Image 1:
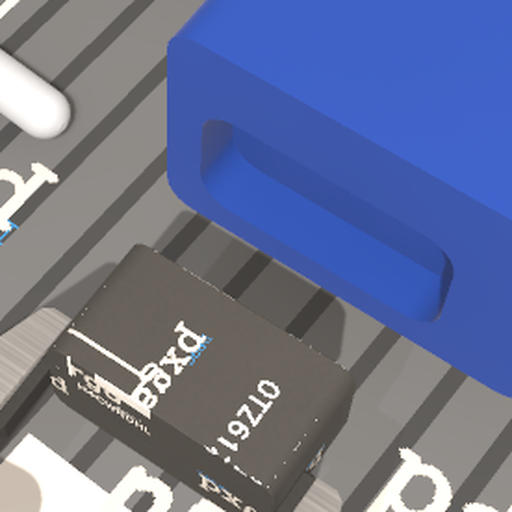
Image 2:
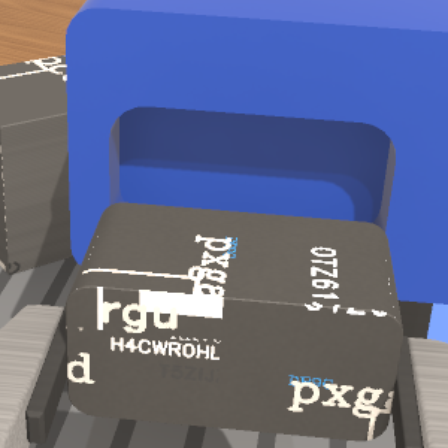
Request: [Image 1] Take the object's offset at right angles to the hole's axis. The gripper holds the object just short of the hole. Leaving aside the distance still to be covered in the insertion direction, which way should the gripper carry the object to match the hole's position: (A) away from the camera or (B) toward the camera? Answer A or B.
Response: B
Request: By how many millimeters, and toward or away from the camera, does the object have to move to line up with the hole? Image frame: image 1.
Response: 2.5 mm toward the camera.
